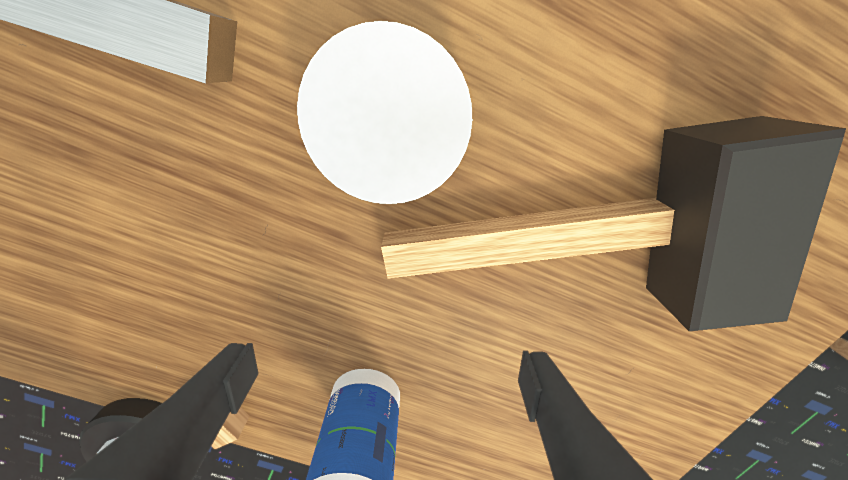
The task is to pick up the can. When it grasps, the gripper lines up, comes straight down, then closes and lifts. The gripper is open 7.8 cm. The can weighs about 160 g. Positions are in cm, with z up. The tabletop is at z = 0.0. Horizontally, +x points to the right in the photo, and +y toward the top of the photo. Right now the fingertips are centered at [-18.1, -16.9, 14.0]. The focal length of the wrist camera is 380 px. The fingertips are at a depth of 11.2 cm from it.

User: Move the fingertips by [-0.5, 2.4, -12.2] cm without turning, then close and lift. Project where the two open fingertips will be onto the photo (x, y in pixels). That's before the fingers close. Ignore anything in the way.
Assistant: [329, 173] and [468, 177]

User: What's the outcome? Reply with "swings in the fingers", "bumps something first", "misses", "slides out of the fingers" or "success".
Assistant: bumps something first

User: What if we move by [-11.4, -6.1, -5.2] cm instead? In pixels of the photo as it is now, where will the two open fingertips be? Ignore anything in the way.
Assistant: [89, 379] and [249, 384]

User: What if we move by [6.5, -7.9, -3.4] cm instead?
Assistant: [458, 439] and [626, 444]

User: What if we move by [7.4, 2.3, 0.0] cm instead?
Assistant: [515, 291] and [804, 299]

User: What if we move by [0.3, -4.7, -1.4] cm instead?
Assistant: [302, 429] and [507, 434]

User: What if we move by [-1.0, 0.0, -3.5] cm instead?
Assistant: [267, 294] and [473, 299]

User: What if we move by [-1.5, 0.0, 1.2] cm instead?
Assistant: [182, 389] and [475, 397]

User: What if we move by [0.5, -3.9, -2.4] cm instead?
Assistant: [311, 392] and [509, 397]

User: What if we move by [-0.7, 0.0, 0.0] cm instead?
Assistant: [231, 358] and [495, 365]
